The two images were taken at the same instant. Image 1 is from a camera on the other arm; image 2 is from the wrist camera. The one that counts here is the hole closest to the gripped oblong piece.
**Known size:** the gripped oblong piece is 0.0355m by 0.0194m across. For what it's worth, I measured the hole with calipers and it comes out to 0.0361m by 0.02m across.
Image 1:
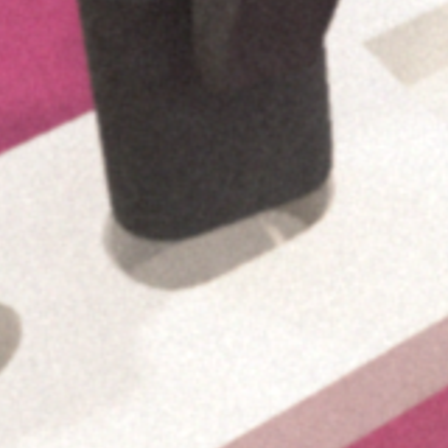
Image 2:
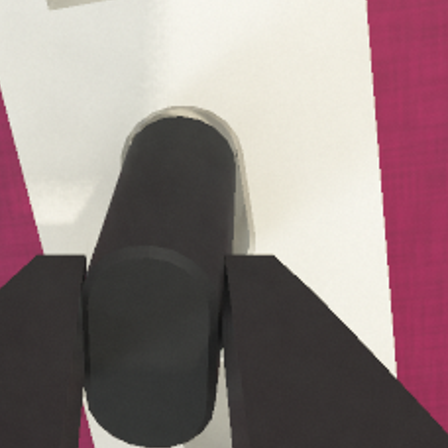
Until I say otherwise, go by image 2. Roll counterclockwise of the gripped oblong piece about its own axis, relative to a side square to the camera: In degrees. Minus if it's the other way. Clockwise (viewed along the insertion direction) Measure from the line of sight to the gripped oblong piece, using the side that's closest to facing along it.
10

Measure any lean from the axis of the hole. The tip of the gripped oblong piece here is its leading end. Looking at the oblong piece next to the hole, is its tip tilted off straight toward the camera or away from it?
Its tip is tilted off toward the camera.

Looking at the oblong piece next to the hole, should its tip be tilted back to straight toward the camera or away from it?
Its tip should be tilted back away from the camera.

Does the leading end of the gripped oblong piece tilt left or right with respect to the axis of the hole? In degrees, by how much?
7° right

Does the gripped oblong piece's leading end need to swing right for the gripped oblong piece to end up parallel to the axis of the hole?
No

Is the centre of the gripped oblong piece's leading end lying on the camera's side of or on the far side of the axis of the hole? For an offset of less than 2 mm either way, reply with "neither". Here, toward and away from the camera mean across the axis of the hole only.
neither

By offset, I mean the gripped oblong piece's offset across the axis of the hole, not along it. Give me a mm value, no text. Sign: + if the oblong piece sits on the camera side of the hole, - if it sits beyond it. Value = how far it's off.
1.4

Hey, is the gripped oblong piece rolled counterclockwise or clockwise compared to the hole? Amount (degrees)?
10° clockwise
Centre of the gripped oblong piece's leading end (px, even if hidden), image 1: [223, 184]
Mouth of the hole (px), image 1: [220, 210]
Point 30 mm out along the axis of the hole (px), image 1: [219, 69]
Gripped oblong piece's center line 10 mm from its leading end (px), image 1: [217, 134]
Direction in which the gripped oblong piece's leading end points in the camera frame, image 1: [0.07, 0.84, 0.54]
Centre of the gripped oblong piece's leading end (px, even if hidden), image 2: [180, 206]
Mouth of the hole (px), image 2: [189, 204]
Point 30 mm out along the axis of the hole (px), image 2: [195, 285]
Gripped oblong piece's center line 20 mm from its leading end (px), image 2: [168, 262]
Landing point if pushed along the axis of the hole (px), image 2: [180, 198]
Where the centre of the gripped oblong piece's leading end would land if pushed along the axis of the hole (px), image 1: [223, 199]

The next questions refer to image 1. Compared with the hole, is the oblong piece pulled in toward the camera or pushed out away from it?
Pushed out

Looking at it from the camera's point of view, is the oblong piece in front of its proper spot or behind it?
behind
